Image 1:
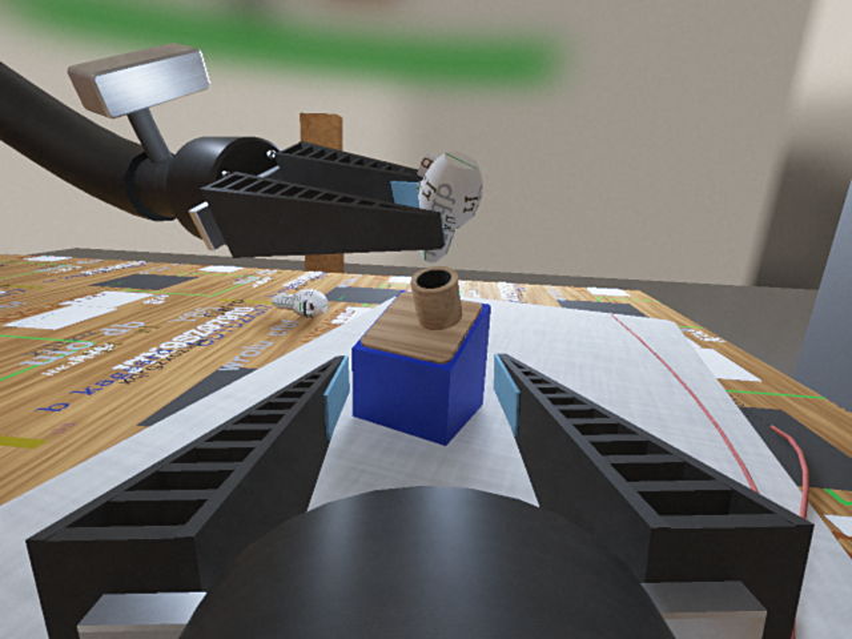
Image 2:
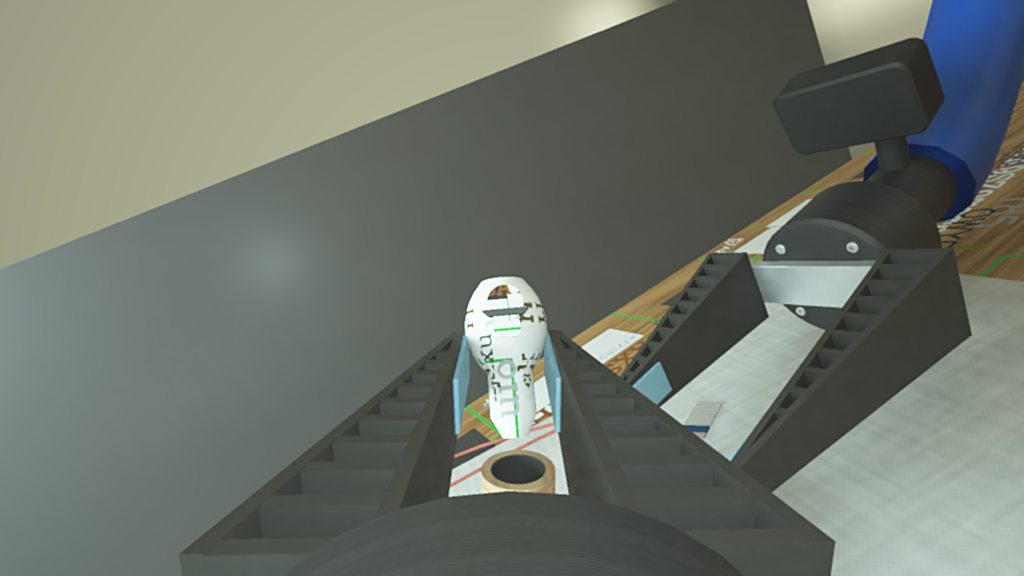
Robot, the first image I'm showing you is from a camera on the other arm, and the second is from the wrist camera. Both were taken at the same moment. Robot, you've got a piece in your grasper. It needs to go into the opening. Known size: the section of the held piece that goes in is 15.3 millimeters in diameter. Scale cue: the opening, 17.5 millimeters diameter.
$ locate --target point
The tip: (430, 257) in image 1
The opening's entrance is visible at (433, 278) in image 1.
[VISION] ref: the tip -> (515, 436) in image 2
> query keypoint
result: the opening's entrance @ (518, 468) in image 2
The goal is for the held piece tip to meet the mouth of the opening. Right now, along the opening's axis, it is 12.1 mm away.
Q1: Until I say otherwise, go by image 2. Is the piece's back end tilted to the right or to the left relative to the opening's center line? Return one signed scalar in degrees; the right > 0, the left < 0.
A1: -5

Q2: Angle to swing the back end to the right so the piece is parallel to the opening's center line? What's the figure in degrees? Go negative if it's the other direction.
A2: +5

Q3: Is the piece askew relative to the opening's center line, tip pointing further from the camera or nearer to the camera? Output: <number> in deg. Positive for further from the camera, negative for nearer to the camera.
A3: -23
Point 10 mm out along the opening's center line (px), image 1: (431, 262)
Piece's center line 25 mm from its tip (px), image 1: (443, 215)
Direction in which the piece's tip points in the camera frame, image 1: [-0.24, 0.68, 0.69]
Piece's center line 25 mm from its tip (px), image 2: (509, 360)
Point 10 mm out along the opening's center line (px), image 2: (517, 441)
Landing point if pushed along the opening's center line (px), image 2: (516, 469)
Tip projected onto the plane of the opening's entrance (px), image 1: (433, 277)
